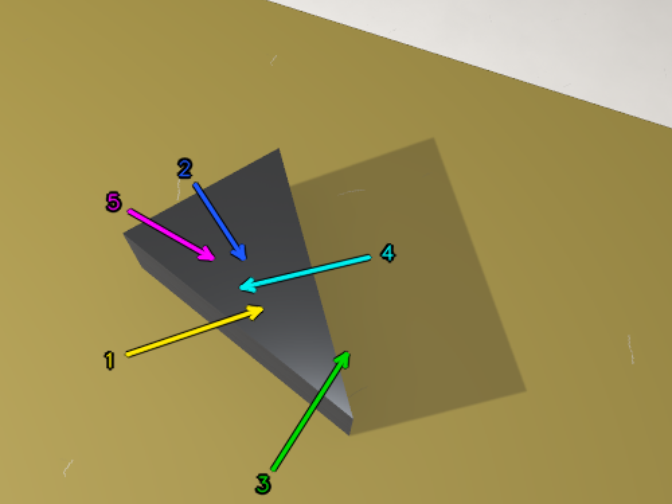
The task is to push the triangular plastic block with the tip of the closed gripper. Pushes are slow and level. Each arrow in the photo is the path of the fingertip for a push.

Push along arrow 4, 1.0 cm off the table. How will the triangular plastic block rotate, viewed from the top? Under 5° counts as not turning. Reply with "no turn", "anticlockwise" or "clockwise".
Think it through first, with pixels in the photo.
The push goes from (368, 257) to (242, 287).
In the photo, it goes mostly left.
The center of mass is at (252, 276). Projected to the push's height, it's at (254, 283).
The push's line passes through the center of mass.
Pushing left, through the center of mass, slides it with almost no turn.
Answer: no turn
